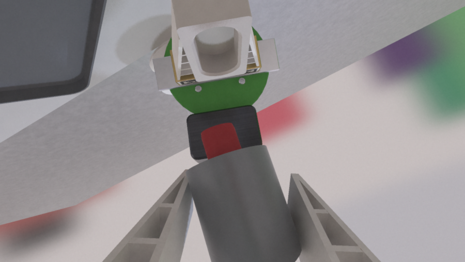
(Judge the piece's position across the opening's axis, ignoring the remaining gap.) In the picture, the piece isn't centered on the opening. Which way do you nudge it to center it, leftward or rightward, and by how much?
Rightward, 5.2 mm
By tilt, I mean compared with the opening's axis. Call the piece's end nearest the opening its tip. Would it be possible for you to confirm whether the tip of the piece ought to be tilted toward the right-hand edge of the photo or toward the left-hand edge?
It ought to be tilted toward the right-hand edge.
